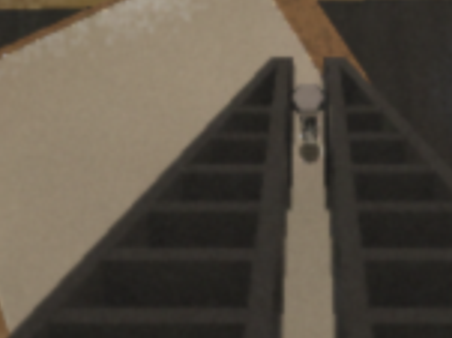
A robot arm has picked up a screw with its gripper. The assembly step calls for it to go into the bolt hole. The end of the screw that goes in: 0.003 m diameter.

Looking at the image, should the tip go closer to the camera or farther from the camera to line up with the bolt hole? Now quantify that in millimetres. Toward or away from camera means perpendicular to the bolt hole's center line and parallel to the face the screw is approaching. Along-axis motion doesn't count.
0 mm
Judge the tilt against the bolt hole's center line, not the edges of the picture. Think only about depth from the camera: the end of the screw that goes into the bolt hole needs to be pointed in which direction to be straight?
Toward the camera
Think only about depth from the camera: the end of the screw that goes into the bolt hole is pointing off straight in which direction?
Away from the camera
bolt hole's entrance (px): x=309, y=150
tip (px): x=309, y=135
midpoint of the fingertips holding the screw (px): x=308, y=97
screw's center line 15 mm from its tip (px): x=308, y=104
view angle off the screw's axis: 18°
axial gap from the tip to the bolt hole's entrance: 7 mm
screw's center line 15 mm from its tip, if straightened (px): x=309, y=99
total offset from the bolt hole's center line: 0 mm
